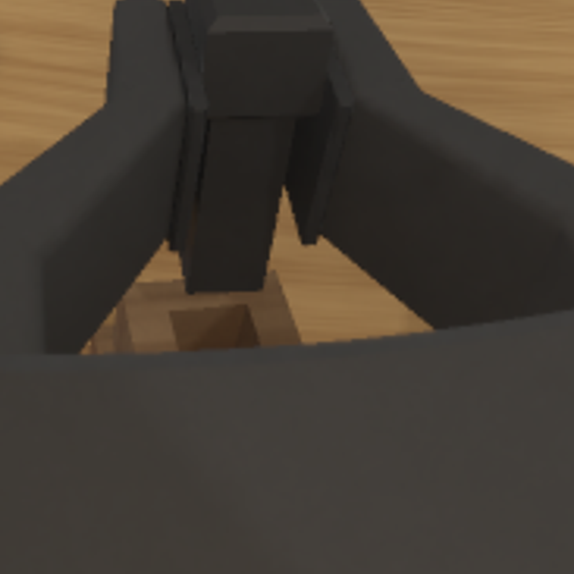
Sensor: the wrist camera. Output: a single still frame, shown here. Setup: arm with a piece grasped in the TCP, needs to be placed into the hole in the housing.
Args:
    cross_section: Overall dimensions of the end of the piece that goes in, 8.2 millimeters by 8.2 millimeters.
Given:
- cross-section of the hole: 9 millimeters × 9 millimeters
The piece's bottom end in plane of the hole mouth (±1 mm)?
no
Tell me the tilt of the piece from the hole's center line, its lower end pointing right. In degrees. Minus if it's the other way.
3
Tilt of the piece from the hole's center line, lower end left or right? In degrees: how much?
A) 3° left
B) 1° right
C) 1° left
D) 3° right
D
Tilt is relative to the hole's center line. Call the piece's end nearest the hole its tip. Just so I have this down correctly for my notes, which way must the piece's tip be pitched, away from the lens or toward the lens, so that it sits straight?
Away
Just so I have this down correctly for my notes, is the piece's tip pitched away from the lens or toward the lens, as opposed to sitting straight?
Toward
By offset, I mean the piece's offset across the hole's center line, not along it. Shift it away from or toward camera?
Toward
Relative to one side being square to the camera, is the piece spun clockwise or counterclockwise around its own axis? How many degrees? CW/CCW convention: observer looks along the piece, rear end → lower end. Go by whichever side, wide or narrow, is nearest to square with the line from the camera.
counterclockwise, 15°
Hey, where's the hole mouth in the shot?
(217, 338)
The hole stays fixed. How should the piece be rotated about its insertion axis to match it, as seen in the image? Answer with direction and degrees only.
counterclockwise 5 degrees
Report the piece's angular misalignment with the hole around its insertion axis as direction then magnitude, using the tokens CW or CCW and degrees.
CW 5
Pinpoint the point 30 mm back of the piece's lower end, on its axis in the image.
(254, 30)
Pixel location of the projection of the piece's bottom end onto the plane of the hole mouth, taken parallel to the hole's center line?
(211, 299)
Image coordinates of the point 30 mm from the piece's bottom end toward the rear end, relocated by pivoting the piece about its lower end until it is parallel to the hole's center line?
(266, 43)
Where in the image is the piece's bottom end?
(218, 266)
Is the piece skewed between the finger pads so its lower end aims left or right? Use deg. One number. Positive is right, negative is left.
0
